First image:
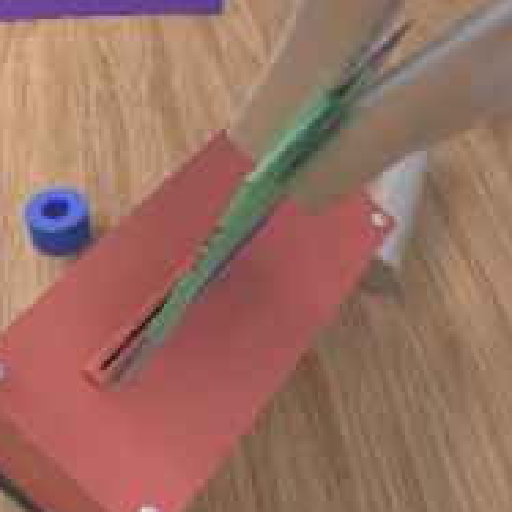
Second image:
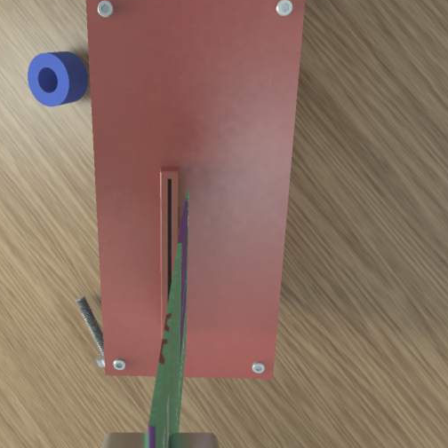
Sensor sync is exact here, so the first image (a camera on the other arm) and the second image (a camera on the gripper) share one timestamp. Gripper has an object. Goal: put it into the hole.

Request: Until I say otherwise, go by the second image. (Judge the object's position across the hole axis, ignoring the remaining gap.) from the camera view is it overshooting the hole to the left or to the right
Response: to the right
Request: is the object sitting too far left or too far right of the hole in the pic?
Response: too far right
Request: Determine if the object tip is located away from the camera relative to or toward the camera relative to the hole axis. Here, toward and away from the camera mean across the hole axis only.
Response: away
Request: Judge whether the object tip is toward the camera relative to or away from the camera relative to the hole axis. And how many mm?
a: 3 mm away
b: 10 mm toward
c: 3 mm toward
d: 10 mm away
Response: a
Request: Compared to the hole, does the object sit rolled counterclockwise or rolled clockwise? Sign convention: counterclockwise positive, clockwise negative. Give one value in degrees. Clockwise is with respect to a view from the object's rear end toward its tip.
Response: 0
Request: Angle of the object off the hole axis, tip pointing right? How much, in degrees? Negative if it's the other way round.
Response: 4
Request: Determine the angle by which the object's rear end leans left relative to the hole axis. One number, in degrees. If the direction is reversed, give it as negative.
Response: 4
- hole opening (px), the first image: (170, 296)
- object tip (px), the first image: (181, 316)
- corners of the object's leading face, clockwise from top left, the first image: (237, 252), (240, 254), (115, 389), (112, 387)
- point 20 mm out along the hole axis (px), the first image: (199, 262)
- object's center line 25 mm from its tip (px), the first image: (214, 270)
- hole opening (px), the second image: (169, 260)
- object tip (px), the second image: (186, 272)
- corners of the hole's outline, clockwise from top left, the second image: (167, 181), (171, 181), (171, 331), (167, 331)
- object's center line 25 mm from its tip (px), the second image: (181, 320)
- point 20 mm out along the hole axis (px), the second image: (167, 295)
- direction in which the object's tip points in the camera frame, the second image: [0.11, -0.32, 0.94]
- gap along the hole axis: 2 mm
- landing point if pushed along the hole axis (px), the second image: (186, 270)
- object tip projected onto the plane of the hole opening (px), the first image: (178, 318)
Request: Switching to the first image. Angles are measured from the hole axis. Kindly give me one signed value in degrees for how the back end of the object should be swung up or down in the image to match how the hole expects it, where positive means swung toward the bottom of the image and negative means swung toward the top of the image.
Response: +2°
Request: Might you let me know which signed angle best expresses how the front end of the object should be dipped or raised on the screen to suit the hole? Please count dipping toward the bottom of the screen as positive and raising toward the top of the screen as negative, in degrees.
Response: -2°
